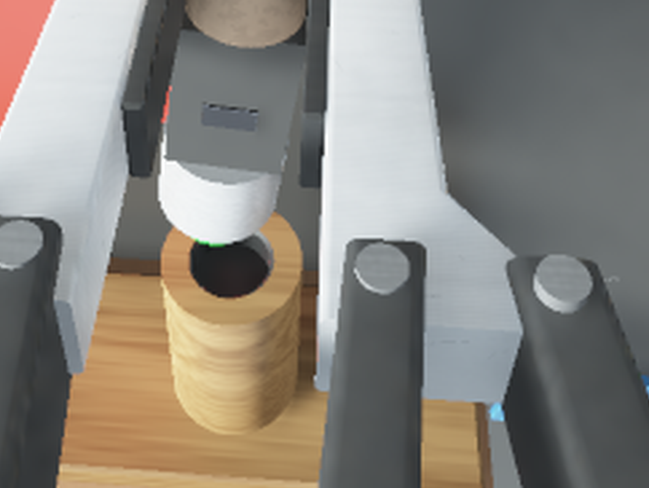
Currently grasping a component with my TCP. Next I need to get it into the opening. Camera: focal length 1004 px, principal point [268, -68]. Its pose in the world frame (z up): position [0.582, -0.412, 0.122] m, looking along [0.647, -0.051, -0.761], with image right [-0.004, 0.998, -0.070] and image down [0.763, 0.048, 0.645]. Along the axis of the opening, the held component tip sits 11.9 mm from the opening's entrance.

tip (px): [215, 211]
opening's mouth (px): [231, 259]
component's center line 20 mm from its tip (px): [225, 136]
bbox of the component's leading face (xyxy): [177, 180, 252, 245]
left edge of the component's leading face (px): [177, 211]
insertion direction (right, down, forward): [0.00, 0.76, 0.65]
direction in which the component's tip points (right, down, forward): [-0.12, 0.76, 0.64]
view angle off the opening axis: 32°
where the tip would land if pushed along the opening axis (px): [217, 251]
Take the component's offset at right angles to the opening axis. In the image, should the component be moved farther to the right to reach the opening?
Yes
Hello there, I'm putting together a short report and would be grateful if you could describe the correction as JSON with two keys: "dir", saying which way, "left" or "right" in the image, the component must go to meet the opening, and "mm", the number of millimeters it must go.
{"dir": "right", "mm": 2}
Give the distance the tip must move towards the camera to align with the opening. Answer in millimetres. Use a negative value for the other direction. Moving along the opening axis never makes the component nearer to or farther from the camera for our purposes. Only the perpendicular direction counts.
+2
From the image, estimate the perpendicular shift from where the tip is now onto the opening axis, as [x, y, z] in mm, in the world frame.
[0.0, 2.6, 1.2]
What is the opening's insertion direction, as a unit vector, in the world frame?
[1.00, 0.00, 0.00]
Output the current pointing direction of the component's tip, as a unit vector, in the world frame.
[0.99, -0.11, 0.01]
